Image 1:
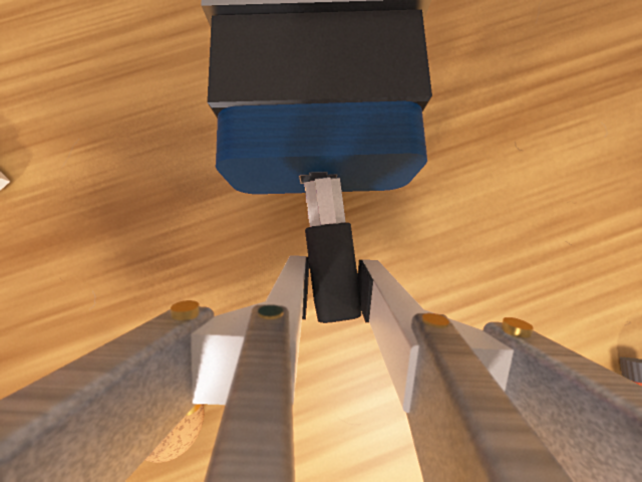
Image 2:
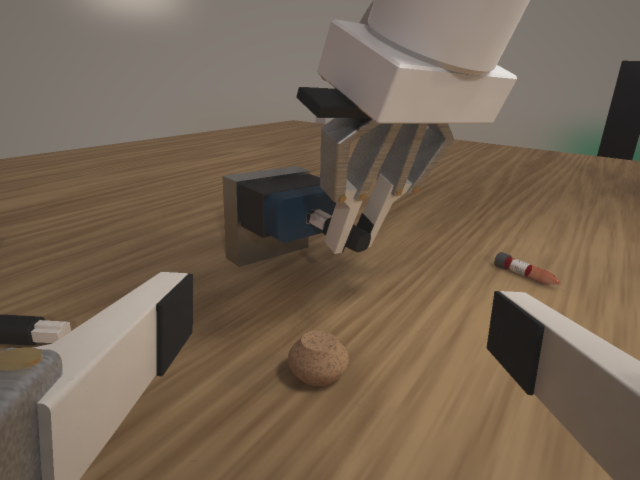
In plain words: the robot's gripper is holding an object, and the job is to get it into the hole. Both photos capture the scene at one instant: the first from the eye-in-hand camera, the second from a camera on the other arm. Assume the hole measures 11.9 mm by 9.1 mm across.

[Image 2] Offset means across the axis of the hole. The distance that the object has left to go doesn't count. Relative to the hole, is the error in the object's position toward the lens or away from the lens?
Away from the lens

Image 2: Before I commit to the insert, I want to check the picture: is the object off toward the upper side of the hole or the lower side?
It's off toward the upper side in the picture.

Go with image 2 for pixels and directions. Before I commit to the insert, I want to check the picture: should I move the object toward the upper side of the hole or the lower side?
Move it toward the lower side in the picture.

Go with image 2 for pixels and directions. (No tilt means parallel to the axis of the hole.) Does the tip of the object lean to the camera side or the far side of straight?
It leans to the camera side, by 9°.

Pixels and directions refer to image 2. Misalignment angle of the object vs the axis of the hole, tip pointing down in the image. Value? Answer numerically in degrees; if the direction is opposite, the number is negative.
-5

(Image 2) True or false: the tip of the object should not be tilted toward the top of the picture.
True
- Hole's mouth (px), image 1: (318, 179)
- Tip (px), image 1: (321, 181)
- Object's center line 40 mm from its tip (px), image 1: (336, 300)
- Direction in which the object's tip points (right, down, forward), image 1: [-0.13, -0.99, 0.04]
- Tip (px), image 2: (315, 216)
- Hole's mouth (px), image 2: (313, 217)
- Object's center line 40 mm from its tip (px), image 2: (357, 239)
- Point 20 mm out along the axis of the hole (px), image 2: (331, 225)
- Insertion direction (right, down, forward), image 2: [-0.64, -0.30, 0.70]
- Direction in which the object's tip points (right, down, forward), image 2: [-0.70, -0.41, 0.58]
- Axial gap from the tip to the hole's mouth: 1.2 mm
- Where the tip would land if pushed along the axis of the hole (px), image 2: (314, 216)
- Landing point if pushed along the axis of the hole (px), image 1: (321, 178)

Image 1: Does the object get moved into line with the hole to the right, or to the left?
left
